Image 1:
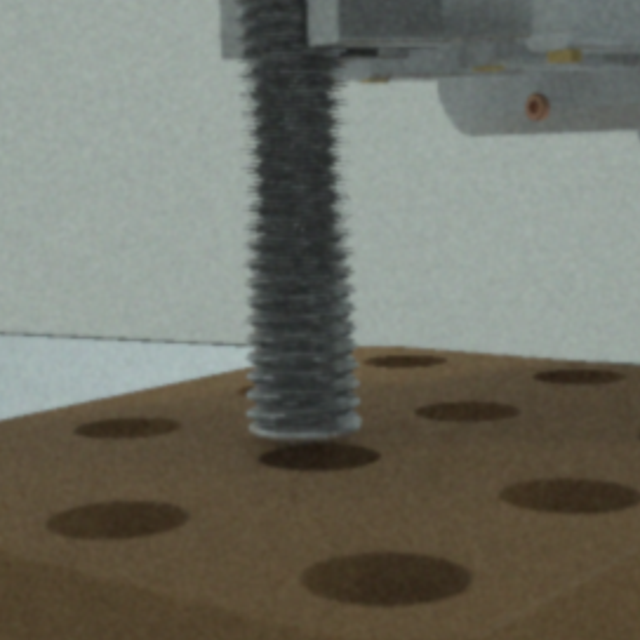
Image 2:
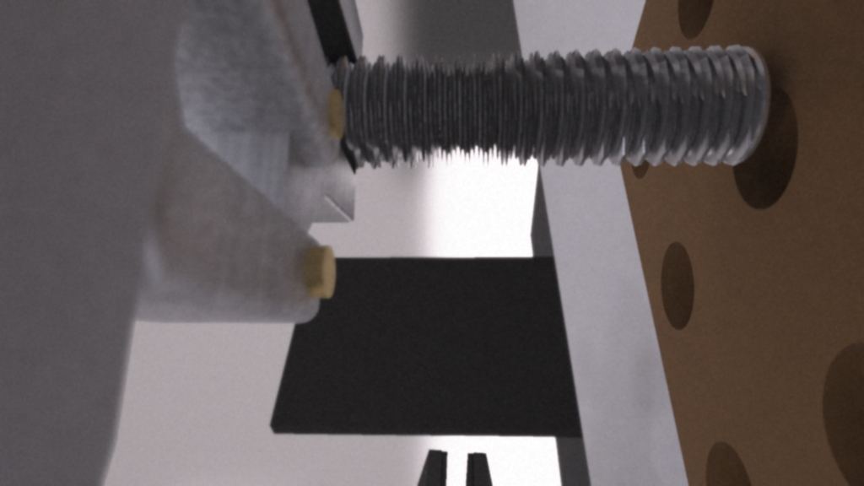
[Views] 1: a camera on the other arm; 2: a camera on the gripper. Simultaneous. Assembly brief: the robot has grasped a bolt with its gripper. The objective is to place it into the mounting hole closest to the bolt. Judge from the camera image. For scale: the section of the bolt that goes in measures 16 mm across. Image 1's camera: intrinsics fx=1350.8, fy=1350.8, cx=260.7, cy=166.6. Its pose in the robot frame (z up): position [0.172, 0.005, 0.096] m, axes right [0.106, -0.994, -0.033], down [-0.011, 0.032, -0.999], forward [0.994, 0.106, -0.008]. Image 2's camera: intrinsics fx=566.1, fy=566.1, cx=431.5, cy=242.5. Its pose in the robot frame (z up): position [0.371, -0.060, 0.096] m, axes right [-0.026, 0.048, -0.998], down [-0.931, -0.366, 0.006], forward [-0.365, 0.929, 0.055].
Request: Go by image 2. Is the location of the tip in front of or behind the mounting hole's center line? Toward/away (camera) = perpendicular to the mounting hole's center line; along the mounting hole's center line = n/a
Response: behind
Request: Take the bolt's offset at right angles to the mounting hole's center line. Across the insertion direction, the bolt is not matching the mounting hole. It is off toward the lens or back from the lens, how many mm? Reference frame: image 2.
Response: Back from the lens, 1 mm.
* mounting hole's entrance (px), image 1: (319, 457)
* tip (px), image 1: (304, 431)
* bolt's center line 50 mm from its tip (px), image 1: (292, 72)
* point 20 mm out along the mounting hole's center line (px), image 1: (314, 309)
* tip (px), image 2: (742, 106)
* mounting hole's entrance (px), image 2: (761, 147)
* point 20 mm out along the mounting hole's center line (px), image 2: (610, 150)
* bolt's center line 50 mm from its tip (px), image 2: (375, 113)
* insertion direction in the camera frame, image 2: [1.00, -0.01, -0.05]
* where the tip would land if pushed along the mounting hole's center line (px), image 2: (760, 106)
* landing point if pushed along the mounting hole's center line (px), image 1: (305, 448)
